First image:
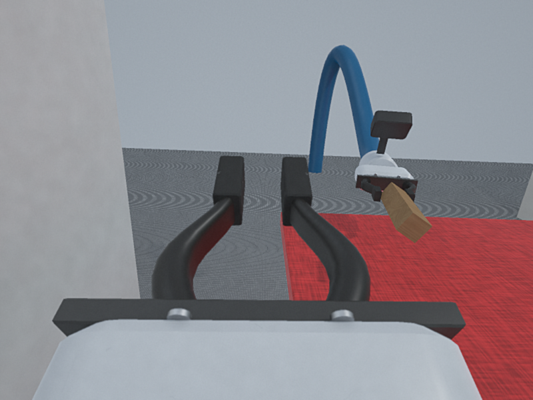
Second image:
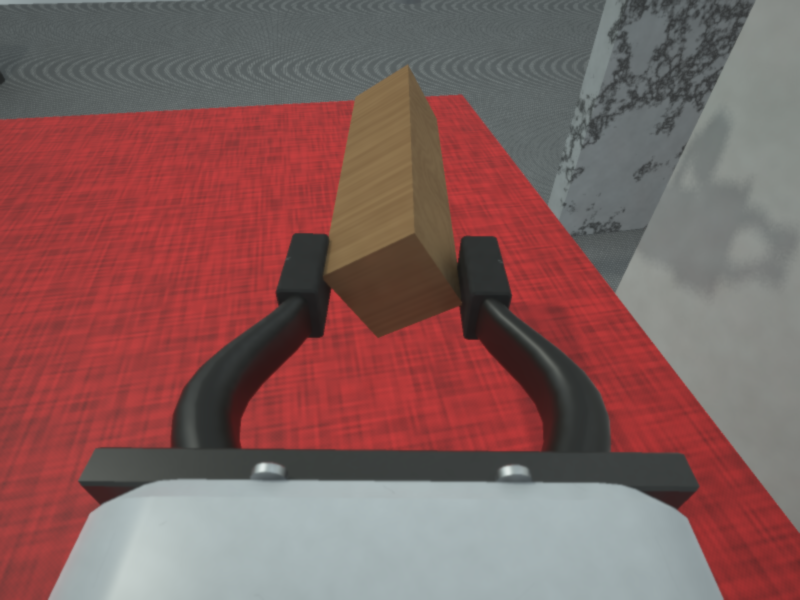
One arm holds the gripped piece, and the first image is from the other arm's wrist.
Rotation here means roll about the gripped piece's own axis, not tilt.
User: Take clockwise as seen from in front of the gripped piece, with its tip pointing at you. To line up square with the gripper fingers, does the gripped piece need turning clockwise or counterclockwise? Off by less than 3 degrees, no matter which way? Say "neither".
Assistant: Counterclockwise
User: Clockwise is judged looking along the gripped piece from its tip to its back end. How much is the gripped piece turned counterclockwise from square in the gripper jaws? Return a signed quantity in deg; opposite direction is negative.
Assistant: -31.3
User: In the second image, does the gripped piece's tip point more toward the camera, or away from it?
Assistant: Away
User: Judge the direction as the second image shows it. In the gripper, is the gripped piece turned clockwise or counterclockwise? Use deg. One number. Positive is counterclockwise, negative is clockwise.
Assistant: 31.3
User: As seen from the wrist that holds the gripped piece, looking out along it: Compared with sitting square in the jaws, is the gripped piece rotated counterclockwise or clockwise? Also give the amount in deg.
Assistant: Counterclockwise, 31.3 degrees
